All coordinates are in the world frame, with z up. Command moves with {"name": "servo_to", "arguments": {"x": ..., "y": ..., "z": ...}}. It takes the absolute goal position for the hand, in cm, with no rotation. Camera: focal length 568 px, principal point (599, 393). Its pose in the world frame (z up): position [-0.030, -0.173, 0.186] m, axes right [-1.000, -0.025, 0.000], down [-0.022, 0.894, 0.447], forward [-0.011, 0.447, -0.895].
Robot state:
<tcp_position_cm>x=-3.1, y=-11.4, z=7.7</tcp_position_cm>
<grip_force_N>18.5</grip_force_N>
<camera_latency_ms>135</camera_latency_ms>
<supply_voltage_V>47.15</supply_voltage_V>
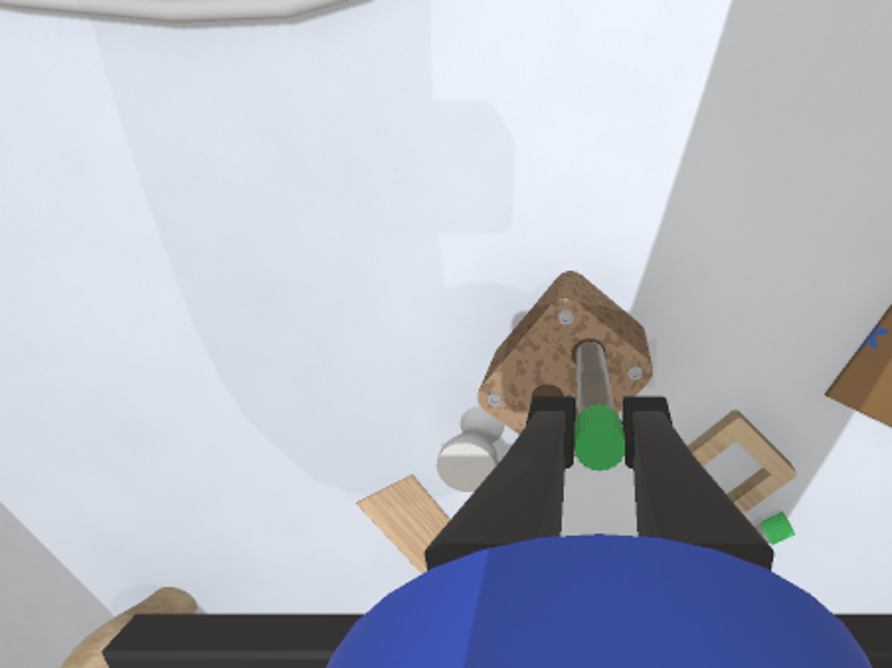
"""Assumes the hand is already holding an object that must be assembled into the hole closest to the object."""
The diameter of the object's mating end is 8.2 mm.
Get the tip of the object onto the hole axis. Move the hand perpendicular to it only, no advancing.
{"name": "servo_to", "arguments": {"x": -3.1, "y": -11.3, "z": 7.7}}
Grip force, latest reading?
18.5 N
